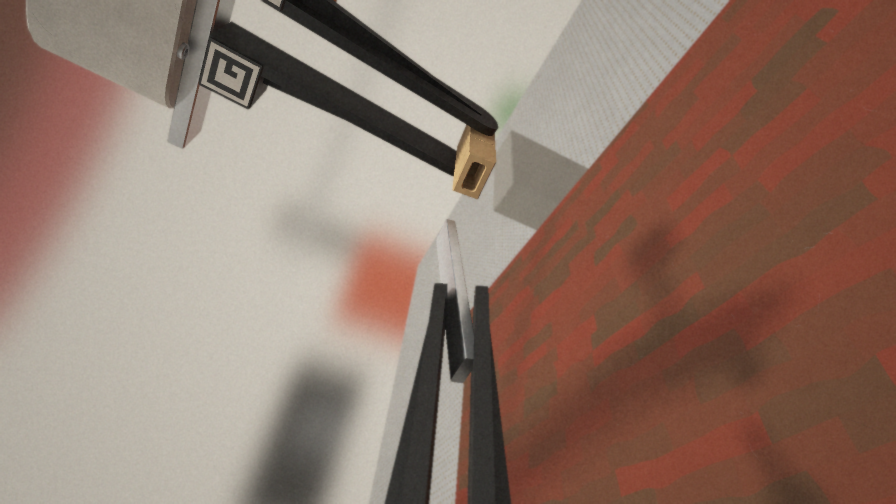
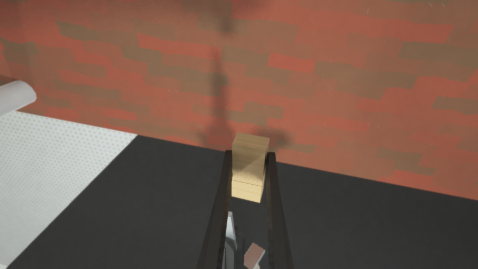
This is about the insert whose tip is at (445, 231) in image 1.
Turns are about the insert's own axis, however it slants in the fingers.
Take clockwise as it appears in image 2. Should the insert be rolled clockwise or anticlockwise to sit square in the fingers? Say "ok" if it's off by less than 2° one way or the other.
clockwise
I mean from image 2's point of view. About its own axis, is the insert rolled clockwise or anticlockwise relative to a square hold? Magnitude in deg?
20° anticlockwise
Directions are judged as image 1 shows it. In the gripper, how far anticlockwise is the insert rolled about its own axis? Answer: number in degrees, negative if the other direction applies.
-20
